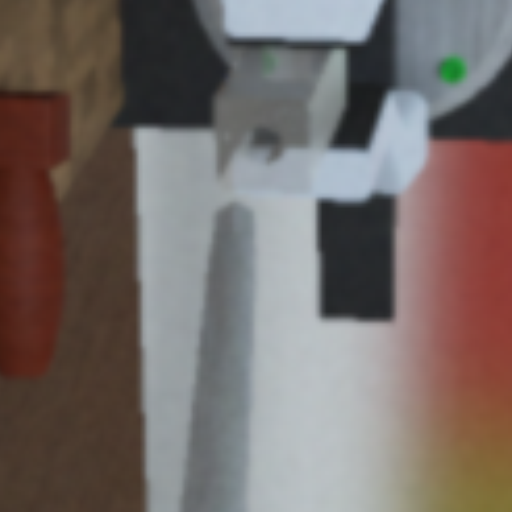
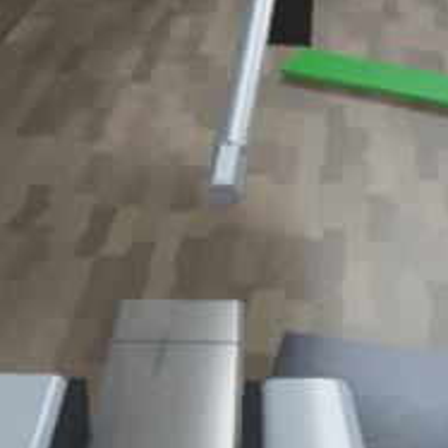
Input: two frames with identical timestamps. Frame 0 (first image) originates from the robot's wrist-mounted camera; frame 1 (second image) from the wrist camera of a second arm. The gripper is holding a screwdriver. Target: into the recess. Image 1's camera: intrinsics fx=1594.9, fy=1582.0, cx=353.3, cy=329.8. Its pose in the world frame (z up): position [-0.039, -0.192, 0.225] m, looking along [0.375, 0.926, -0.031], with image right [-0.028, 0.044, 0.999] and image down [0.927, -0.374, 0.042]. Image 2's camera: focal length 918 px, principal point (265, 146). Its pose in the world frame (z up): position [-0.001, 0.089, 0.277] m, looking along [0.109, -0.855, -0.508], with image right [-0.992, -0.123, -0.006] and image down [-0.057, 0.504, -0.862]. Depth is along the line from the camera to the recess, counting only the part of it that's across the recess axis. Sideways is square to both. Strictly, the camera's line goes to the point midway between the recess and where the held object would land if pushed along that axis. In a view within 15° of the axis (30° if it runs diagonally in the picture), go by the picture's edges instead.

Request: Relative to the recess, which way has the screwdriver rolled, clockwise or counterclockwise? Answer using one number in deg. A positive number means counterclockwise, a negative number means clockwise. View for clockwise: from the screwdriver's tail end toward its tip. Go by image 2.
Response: 0

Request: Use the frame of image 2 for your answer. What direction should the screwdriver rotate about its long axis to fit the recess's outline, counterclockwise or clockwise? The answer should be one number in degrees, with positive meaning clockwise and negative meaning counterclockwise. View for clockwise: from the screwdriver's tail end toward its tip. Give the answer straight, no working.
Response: 0

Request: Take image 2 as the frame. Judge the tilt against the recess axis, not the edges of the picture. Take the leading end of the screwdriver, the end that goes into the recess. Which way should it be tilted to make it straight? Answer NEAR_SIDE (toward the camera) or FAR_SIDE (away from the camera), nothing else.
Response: NEAR_SIDE

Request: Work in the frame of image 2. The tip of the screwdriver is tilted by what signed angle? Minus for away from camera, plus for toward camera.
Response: -11°

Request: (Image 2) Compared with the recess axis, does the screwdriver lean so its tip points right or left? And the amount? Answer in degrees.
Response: Left, 4°

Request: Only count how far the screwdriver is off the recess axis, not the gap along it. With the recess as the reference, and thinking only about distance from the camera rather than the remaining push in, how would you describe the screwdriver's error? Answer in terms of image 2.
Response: Closer to the camera than the target

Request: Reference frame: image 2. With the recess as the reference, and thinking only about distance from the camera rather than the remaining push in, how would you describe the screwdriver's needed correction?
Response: Further from the camera

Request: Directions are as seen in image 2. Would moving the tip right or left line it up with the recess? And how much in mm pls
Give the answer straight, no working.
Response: Left, 3.1 mm
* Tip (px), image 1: (235, 220)
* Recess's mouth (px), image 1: (262, 145)
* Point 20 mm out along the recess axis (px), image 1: (231, 208)
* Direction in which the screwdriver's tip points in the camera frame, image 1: [-0.04, -0.41, 0.91]
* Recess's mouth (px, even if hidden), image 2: (183, 347)
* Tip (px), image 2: (222, 197)
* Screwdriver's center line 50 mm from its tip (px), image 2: (254, 28)
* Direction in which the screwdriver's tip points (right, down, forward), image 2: [-0.08, 0.58, -0.81]
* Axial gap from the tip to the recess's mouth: 30.4 mm
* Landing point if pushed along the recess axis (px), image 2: (212, 327)
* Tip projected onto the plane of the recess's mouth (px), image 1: (282, 123)

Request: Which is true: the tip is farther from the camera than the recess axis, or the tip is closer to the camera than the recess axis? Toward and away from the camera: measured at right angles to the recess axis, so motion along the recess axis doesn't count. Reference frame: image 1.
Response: Closer
